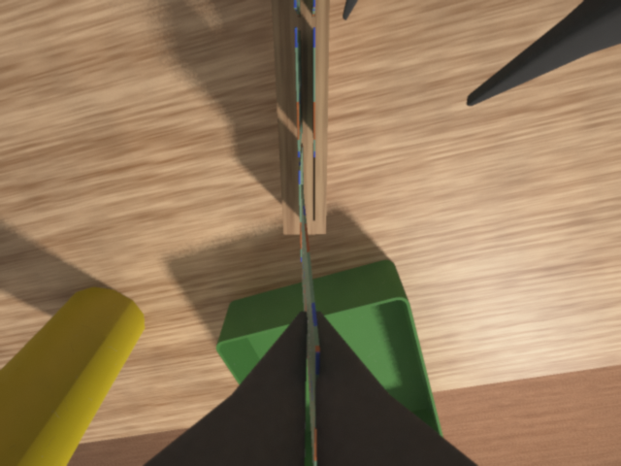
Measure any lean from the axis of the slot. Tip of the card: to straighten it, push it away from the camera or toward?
Away
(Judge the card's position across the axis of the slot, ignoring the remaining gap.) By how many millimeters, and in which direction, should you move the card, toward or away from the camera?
3 mm away from the camera
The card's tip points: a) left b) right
a
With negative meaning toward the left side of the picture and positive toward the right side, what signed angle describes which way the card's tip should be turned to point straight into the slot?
+3°
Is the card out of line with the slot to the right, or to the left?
left
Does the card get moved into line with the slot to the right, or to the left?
right
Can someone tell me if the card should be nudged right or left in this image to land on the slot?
It should be nudged right.
